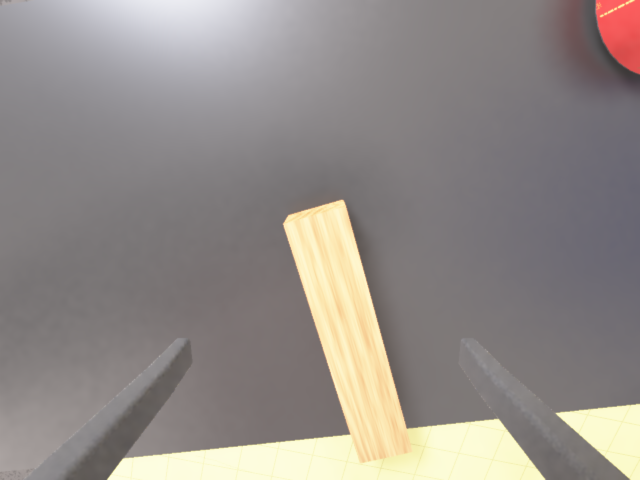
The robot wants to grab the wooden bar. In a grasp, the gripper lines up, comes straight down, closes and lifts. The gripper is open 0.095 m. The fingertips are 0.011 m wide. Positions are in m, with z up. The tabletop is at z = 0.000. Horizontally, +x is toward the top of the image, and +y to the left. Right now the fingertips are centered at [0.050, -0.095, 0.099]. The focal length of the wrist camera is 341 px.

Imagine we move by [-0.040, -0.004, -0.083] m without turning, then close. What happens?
It's held firmly, and lifts cleanly.

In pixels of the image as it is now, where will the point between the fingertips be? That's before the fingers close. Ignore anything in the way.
[330, 334]

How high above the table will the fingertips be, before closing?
0.016 m

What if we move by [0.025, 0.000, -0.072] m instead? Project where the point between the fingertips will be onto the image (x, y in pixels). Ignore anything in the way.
[324, 236]

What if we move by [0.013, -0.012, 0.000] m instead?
[360, 319]
